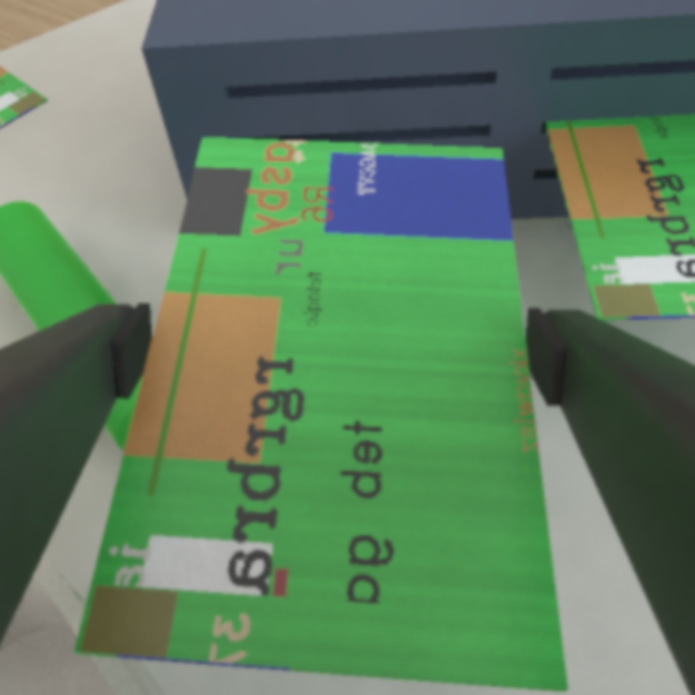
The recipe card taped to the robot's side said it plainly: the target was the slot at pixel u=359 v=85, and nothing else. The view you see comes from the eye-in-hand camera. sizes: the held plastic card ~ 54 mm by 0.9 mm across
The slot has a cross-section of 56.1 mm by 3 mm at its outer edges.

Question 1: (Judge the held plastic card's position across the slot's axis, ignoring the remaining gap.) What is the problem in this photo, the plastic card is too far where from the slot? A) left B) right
A

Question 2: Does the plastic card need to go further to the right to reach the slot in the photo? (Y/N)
Y

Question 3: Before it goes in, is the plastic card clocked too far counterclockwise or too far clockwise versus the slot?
clockwise

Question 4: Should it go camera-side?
No.

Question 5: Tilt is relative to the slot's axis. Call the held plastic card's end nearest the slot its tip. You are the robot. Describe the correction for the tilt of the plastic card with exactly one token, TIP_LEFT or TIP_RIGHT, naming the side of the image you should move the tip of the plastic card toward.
TIP_LEFT

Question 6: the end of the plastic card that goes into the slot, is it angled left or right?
right

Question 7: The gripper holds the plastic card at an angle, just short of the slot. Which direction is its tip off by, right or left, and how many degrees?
Right, 3 degrees
